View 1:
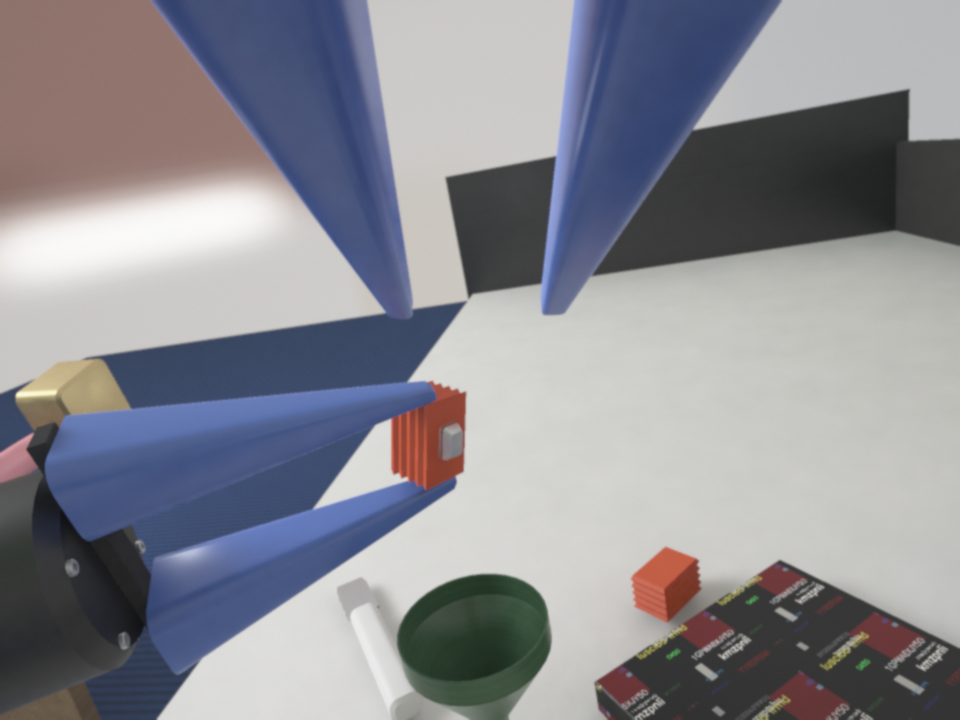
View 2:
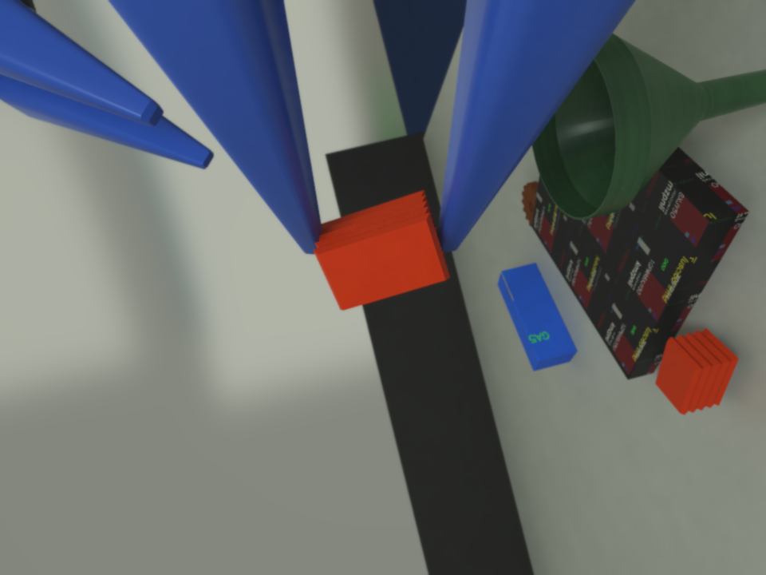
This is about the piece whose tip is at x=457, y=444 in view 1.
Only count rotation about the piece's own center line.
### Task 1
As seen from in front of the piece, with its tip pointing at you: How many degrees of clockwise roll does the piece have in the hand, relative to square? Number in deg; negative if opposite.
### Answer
+18
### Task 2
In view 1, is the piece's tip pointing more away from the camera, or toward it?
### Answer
toward
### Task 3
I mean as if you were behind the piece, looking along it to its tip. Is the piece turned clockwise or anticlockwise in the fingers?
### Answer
anticlockwise
